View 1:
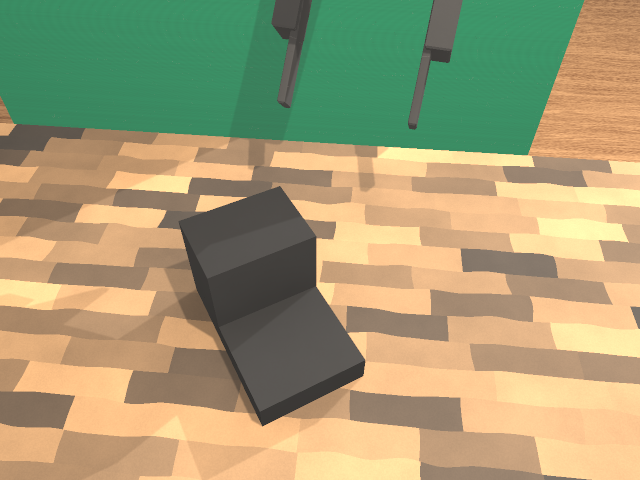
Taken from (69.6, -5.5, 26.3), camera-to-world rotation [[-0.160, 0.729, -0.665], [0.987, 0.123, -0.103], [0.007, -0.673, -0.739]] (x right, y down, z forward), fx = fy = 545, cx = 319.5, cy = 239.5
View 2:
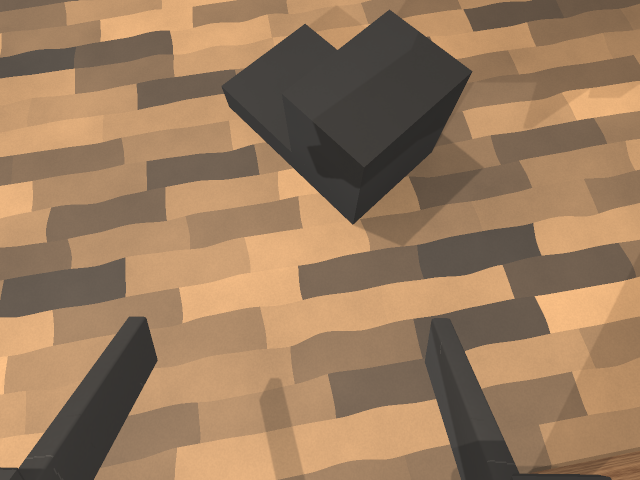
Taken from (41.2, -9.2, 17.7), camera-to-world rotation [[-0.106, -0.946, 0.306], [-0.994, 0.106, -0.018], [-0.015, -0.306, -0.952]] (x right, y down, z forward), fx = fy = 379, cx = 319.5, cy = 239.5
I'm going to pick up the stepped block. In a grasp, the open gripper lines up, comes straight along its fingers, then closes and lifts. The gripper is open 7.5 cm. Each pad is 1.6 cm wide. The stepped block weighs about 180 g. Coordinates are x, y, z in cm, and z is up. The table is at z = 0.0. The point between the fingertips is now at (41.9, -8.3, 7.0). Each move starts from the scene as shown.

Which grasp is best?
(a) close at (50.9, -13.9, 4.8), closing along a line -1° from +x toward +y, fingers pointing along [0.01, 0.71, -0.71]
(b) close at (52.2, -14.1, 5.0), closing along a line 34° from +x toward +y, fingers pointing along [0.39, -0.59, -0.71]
(b)
